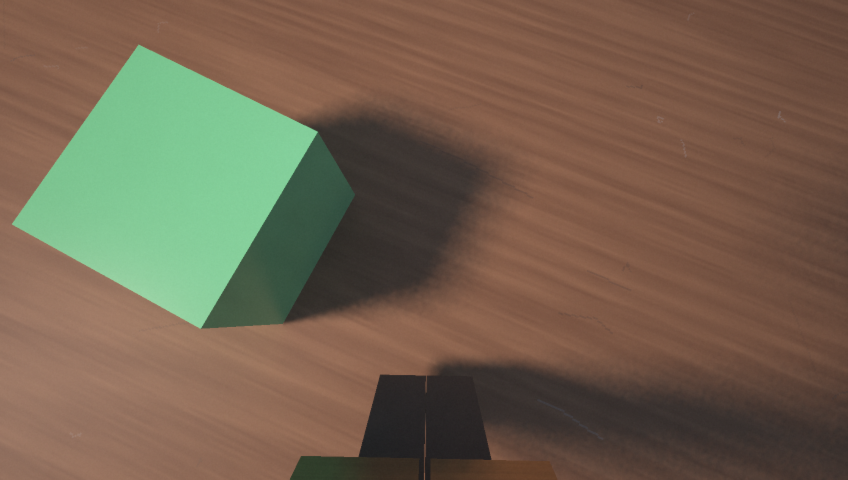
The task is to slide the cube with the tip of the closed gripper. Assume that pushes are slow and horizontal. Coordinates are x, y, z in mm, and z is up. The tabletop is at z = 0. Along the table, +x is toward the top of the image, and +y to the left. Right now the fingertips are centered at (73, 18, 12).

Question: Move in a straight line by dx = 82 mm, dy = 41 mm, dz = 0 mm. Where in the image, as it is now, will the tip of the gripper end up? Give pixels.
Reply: (302, 147)

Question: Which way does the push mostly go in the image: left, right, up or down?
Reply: up

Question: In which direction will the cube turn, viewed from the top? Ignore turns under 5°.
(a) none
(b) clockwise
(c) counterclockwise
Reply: c

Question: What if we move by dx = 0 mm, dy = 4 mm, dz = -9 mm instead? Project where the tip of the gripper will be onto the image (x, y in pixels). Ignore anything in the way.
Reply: (413, 400)

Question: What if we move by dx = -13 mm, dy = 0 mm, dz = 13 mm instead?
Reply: (425, 468)

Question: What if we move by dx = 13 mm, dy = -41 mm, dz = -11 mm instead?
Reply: (548, 357)
